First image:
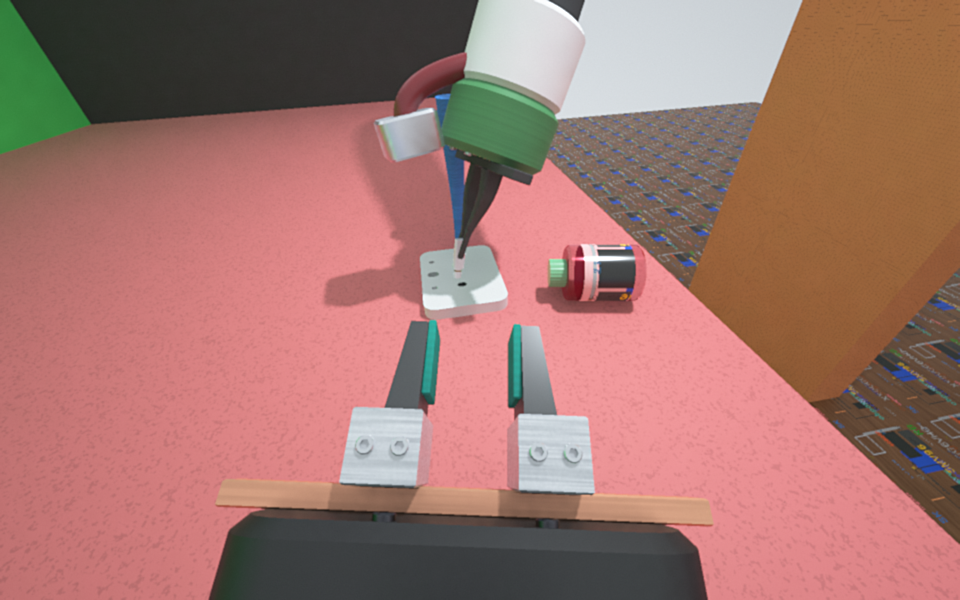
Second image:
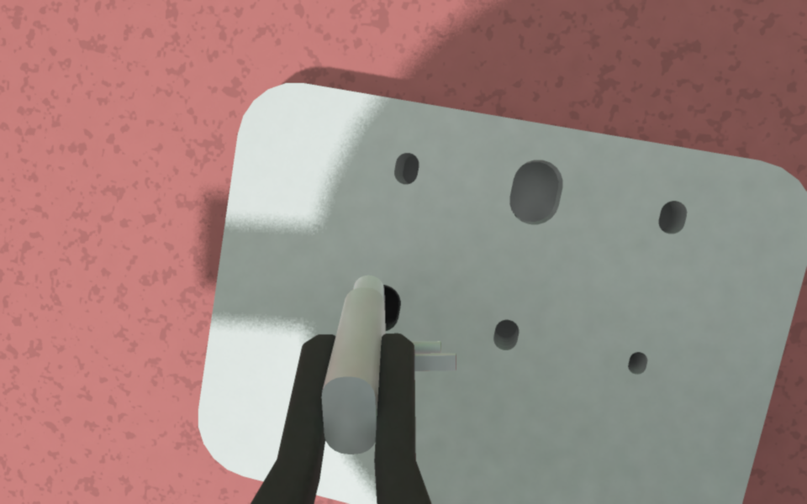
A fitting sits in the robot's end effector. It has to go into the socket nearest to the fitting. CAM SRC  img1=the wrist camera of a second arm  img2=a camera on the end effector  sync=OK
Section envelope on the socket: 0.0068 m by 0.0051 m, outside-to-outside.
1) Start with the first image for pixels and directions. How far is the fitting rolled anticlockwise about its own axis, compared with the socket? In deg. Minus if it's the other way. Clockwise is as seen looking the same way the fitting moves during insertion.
10
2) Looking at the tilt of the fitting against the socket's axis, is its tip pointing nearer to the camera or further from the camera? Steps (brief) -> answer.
If it were straight, the fitting would be seen about 56° from end-on
It's seen about 68° from end-on
Its back end leans 68 - 56 = 12° further from the camera, so its tip points nearer to the camera
Answer: nearer
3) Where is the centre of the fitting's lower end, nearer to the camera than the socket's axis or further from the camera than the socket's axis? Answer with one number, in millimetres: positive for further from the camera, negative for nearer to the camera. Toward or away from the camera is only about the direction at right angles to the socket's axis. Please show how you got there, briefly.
The first image: tip at (457, 277), socket at (462, 284)
The second image: tip at (369, 294), socket at (381, 308)
Let g be the gap along the axis, d the offset away from the first image's camera, and s the offset to the right in the first image
s ≈ -3.4 mm
In the first image it looks 5.8 mm out along the axis: 0.81 g + 0.58 d = 5.8
In the second image it looks -2.7 mm across the axis (down is positive): 0.86 d + 0.51 s = -2.7
Solving: g = 8.0 mm, d = -1.1 mm
Answer: -1.1
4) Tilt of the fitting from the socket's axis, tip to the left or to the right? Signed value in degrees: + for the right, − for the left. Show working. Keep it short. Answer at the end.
Tip at (457, 277)
30 mm back along its center line: (460, 240)
If it were straight, that would be at (453, 243)
The difference has a component of 7.6 px to the right
At about 1.36 px/mm, that's 7.6 / 1.36 = 5.6 mm
Its back end leans asin(5.6 / 30) = 11° that way, so its tip points to the left
Answer: -11
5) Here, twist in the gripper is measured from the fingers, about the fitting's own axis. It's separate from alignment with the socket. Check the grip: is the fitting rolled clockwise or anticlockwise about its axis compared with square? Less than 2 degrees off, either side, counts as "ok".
ok
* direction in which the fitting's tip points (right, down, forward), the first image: [-0.12, 0.89, 0.43]
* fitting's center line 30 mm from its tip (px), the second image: (349, 413)
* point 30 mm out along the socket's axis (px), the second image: (327, 360)
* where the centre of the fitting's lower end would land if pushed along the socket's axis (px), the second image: (380, 285)
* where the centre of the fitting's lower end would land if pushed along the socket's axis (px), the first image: (457, 285)
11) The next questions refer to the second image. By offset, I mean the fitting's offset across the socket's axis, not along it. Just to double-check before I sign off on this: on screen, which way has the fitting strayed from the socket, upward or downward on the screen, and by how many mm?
Upward, 3.6 mm
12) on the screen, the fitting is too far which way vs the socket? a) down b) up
b
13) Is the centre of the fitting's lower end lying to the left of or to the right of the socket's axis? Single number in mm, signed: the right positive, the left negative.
-0.2
